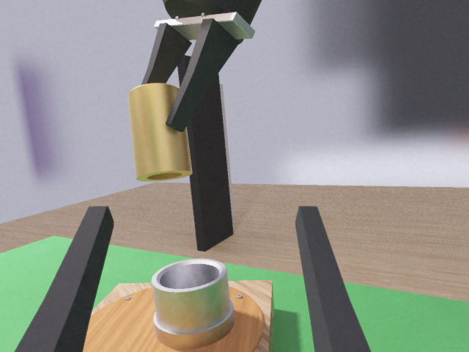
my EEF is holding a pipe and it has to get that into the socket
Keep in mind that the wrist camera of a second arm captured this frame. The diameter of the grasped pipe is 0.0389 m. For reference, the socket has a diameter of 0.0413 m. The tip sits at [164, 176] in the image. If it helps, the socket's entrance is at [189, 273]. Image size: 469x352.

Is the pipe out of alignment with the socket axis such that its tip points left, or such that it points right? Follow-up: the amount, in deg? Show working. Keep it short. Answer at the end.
Tip at [164, 176]
50 mm back along its center line: [157, 108]
If it were straight, that would be at [156, 103]
The difference has a component of 0.1 px right
At about 1.45 px/mm, that's 0.1 / 1.45 = 0.1 mm
Its rear end leans asin(0.1 / 50) = 0° that way
So: 0°
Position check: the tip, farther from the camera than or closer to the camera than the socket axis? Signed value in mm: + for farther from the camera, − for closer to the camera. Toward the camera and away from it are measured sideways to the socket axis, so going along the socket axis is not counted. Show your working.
Tip at [164, 176], socket at [189, 273]
Gap along the axis ≈ 66.6 mm
Pushed straight in, it lands at [175, 266]
Its miss has a component of 9.2 px farther from the camera
Scale that way ≈ 0.56 px/mm
Offset = 9.2 / 0.56 = 16.4 mm
So: 16.4
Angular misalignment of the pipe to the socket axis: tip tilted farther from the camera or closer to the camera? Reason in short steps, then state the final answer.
If it were straight, the pipe would be seen about 83° from end-on
It's seen about 100° from end-on
Its rear end leans 100 - 83 = 17° farther from the camera, so its tip points closer to the camera
So: closer
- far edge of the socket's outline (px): [187, 262]
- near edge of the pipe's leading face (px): [163, 171]
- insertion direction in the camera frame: [0.09, 0.98, 0.15]
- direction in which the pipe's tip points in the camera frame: [0.14, 0.98, -0.15]
